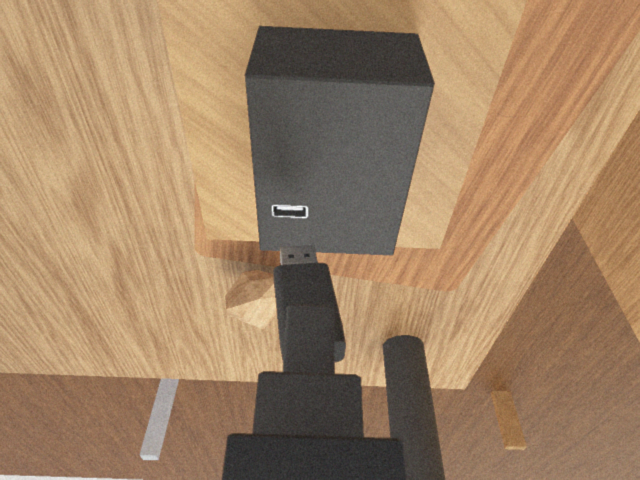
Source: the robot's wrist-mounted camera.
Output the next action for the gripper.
Swing the grasped USB plug's rear end 9° left and 8° farther from the camera, pivoting on its tip. Move the grasped USB plug 0.004 m left and 0.001 m farther from the camera. Then guide it straight in.
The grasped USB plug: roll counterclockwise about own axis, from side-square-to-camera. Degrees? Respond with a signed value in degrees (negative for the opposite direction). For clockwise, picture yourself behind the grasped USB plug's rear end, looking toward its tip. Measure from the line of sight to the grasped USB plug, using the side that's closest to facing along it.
-8
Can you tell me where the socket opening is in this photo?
[289, 211]
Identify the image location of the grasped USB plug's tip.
[296, 250]
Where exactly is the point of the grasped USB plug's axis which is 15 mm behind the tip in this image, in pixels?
[302, 280]
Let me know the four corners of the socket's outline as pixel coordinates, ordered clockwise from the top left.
[272, 205], [306, 207], [306, 217], [273, 215]
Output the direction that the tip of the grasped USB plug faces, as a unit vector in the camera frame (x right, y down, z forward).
[-0.15, -0.63, 0.76]
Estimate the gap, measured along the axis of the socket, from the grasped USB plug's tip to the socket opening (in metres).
0.020
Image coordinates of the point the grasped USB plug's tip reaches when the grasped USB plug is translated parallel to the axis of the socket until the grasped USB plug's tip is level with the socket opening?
[299, 211]
